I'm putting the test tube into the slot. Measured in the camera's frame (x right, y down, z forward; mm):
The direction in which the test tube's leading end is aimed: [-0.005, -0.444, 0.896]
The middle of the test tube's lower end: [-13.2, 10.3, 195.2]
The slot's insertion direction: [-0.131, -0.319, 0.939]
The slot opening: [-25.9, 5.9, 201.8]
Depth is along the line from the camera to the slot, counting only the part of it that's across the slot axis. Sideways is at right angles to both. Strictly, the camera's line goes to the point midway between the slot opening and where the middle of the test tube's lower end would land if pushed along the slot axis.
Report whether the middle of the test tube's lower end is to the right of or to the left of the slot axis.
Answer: right

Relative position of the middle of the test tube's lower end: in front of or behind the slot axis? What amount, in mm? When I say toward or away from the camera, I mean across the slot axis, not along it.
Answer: 3 mm behind

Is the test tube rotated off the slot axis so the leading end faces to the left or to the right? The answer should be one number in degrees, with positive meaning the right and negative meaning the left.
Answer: 7.7

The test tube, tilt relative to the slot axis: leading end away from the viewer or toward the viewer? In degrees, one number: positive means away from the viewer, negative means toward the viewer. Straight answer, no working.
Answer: -7.1
